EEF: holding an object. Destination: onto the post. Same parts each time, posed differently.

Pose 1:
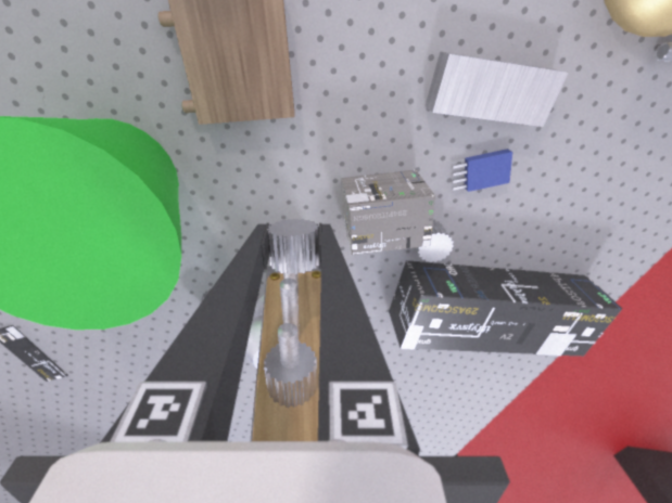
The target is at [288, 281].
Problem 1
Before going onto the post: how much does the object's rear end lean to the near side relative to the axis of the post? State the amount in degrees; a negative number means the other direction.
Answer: -11
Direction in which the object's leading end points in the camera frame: [0.03, 0.92, 0.39]
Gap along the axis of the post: 11 mm

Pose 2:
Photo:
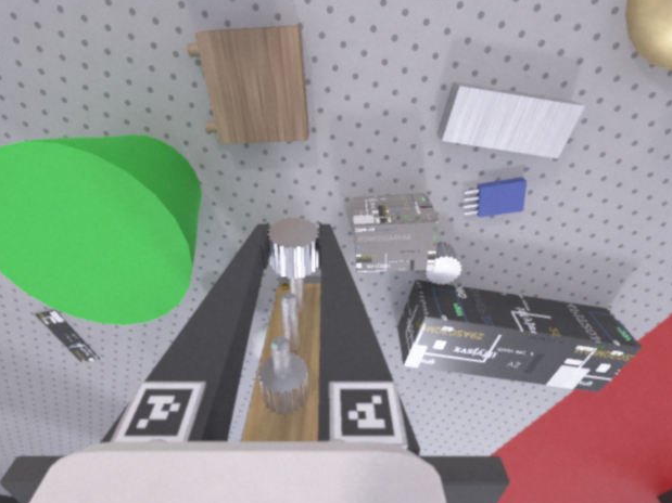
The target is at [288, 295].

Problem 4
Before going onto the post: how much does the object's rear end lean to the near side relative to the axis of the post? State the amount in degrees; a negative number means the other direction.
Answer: 6
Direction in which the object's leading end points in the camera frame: [-0.03, 0.77, 0.64]
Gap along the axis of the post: 23 mm

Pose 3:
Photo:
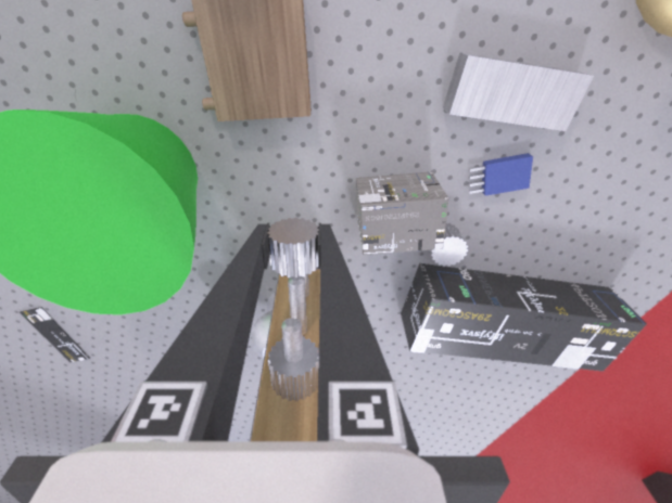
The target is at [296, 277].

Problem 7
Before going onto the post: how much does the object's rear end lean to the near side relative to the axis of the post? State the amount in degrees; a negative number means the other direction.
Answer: 0
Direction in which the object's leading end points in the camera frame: [0.00, 0.83, 0.56]
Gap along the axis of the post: 10 mm

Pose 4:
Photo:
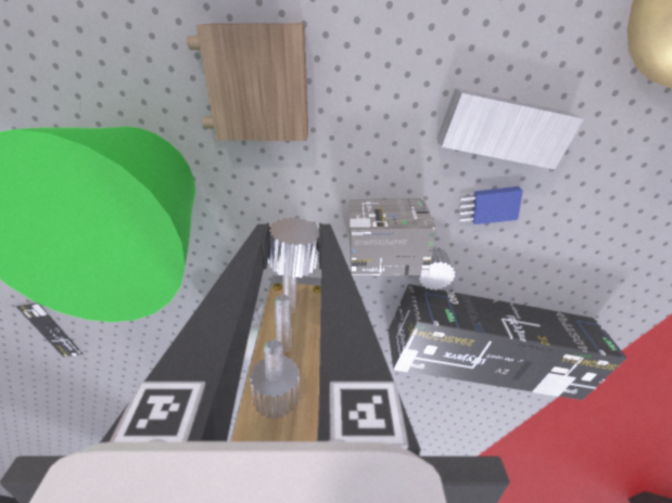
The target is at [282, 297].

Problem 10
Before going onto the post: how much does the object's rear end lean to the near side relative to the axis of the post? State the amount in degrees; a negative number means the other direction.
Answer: 1
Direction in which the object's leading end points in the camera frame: [-0.13, 0.82, 0.56]
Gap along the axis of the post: 22 mm

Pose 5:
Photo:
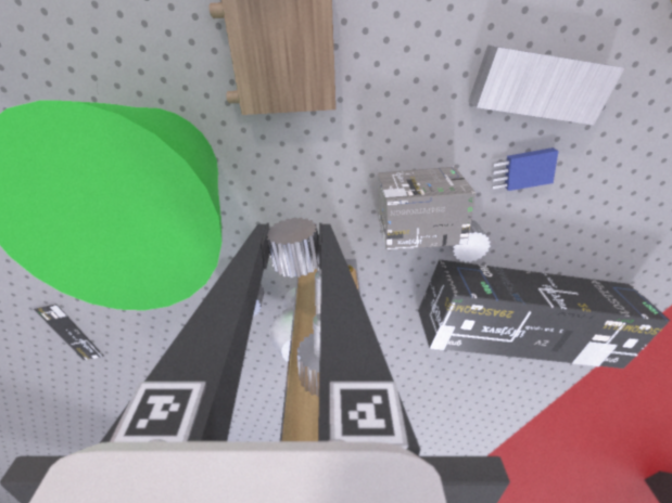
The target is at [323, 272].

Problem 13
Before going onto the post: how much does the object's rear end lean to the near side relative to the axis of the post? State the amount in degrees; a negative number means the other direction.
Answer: -1
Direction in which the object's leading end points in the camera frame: [0.12, 0.83, 0.55]
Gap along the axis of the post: 6 mm

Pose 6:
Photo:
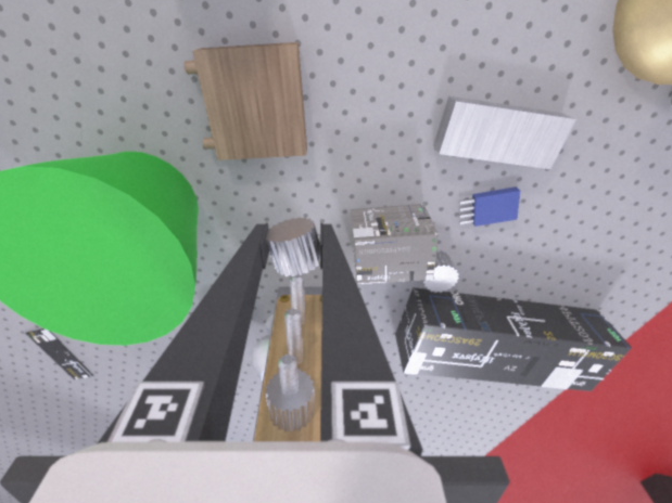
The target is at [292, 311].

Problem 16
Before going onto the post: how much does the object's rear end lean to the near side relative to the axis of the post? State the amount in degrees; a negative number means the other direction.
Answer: -6
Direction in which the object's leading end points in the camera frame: [0.22, 0.85, 0.47]
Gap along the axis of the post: 31 mm
